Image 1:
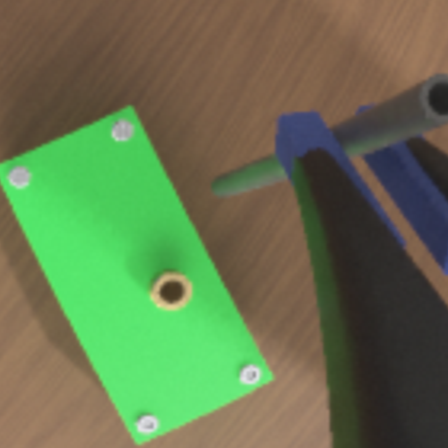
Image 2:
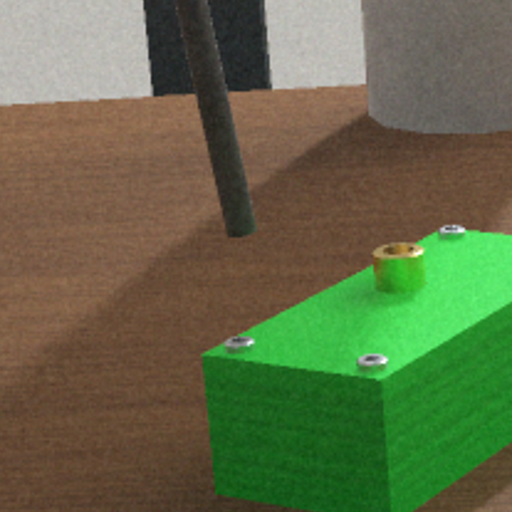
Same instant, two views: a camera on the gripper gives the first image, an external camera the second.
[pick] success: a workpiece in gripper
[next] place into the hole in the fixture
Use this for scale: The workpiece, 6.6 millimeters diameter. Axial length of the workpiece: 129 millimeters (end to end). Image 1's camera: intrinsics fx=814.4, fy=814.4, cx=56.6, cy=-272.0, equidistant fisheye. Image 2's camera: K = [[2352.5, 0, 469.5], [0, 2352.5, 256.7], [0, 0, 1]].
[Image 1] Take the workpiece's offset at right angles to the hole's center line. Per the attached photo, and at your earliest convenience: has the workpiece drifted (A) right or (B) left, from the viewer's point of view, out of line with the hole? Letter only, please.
A

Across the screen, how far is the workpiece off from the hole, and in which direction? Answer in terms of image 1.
13.1 mm to the right

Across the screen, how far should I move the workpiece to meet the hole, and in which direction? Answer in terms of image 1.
13.1 mm to the left

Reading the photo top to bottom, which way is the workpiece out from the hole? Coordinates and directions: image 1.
Toward the top

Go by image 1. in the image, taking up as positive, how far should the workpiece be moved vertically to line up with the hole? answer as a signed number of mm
-30.6 mm

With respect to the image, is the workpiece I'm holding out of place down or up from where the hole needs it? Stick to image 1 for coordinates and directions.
up

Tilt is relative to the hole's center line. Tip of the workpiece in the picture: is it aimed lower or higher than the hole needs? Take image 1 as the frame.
lower

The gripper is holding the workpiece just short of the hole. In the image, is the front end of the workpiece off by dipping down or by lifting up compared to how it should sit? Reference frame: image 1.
down

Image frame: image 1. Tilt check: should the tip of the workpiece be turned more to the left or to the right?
right
